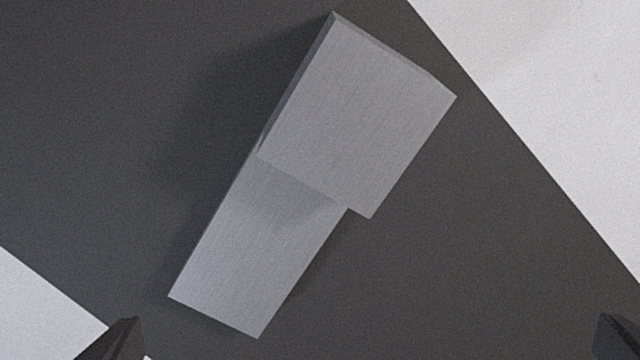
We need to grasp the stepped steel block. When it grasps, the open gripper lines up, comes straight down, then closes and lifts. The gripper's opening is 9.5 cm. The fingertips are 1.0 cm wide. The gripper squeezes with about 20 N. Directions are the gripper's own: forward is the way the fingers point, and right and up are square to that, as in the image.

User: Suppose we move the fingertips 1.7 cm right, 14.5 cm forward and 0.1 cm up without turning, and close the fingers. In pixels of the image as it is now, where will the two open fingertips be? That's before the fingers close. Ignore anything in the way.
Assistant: (277, 133) and (476, 131)

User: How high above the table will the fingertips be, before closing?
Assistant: 0.8 cm

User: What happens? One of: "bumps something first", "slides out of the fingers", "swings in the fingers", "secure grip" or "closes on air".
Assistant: bumps something first

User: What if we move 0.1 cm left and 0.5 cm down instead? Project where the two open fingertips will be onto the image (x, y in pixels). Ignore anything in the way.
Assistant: (141, 353) and (585, 350)

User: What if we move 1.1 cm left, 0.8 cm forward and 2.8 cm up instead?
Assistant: (83, 199) and (548, 196)

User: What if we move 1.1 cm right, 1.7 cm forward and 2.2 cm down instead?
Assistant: (220, 359) and (588, 357)
